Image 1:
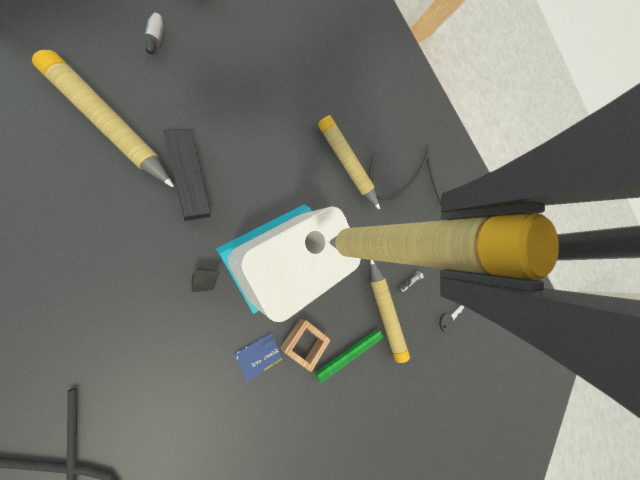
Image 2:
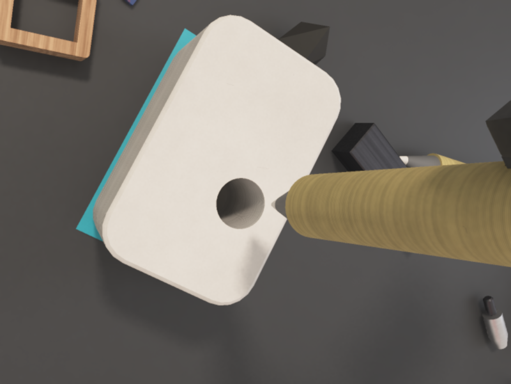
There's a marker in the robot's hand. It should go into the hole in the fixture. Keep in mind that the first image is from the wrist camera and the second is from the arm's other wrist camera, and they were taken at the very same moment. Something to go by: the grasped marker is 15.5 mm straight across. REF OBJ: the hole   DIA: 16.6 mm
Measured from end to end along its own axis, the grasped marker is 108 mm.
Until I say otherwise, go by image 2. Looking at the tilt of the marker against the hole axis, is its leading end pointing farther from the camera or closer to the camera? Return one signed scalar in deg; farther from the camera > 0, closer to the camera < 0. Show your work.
Leading end at (273, 204)
50 mm back along its center line: (381, 208)
If it were straight, that would be at (367, 225)
The difference has a component of 10.3 px farther from the camera
At about 4.34 px/mm, that's 10.3 / 4.34 = 2.4 mm
Its tail end leans asin(2.4 / 50) = 3° that way, so its leading end points closer to the camera
So: -3
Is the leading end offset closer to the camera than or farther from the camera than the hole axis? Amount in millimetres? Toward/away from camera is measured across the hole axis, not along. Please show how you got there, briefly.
Image 2: leading end at (273, 204), hole at (240, 203)
Image 1: leading end at (329, 242), hole at (315, 242)
Let g be the gap along the axis, d the offset away from image 2's camera, and s the offset downward in image 2
s ≈ -2.0 mm
In image 2 it looks 9.1 mm out along the axis: 0.33 g + 0.95 d + 0.02 s = 9.1
In image 1 it looks 8.6 mm out along the axis: 0.48 g - 0.58 d + 0.66 s = 8.6
Solving: g = 22.7 mm, d = 1.7 mm
So: 1.7 mm farther
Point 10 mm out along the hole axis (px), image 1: (322, 242)
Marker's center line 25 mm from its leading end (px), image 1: (350, 242)
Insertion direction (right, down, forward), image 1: [-0.48, 0.02, 0.88]
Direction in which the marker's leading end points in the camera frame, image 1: [-0.40, 0.00, 0.92]
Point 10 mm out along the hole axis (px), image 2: (251, 206)
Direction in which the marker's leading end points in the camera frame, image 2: [-0.40, 0.00, 0.92]
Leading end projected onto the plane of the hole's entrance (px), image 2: (247, 198)
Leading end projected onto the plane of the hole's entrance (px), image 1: (312, 242)
